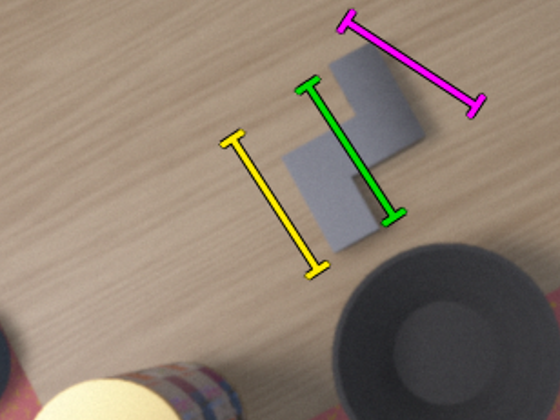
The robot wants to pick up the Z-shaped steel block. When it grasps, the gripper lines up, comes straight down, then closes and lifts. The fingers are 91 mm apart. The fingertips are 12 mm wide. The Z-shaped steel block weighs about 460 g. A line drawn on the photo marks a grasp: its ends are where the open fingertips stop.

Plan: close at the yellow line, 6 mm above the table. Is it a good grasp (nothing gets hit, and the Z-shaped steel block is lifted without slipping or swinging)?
No
